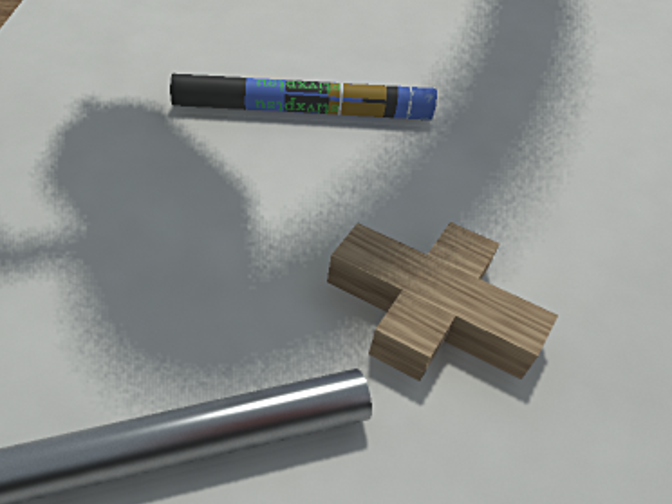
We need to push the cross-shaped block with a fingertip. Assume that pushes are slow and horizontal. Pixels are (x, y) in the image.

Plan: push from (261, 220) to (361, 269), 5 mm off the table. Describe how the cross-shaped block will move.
It slides along with almost no turn.
